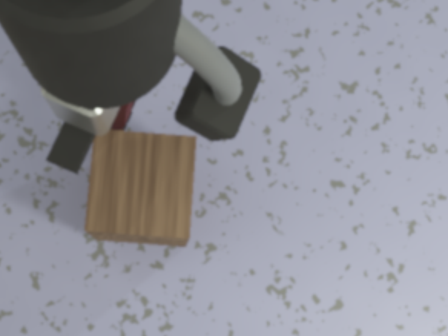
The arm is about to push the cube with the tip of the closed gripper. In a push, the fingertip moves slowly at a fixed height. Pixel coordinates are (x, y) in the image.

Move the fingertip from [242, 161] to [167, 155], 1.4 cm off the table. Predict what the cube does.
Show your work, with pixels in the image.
In the image, it goes mostly left.
The center of mass is at [143, 192]. Projected to the push's height, it's at [144, 196].
The push's line passes above the center of mass.
Pushing left, above the center of mass, turns it counterclockwise.
Answer: It slides, and turns counterclockwise by about 30° (seen from above).
